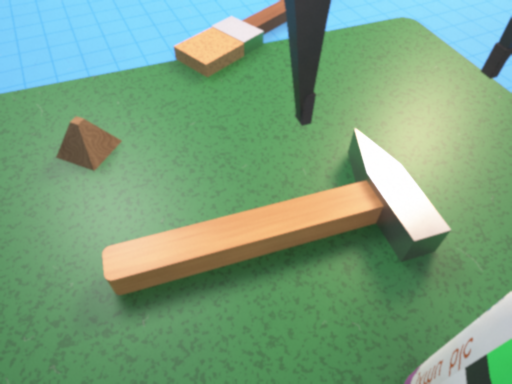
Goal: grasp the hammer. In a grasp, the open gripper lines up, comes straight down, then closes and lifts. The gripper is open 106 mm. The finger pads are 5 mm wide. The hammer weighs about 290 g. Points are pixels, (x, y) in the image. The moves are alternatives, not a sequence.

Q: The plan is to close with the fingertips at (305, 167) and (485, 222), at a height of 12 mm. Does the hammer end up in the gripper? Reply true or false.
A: true

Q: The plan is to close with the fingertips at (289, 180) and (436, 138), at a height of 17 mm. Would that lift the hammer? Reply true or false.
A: true

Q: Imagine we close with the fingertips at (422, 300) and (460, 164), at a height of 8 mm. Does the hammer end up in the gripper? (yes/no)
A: no

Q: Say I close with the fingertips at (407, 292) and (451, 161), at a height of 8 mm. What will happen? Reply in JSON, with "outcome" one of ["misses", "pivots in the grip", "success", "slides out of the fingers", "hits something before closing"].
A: {"outcome": "slides out of the fingers"}

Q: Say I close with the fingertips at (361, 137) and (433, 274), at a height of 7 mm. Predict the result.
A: It slips out as the fingers close.

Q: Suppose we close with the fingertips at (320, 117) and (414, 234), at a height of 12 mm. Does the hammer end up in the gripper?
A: No.
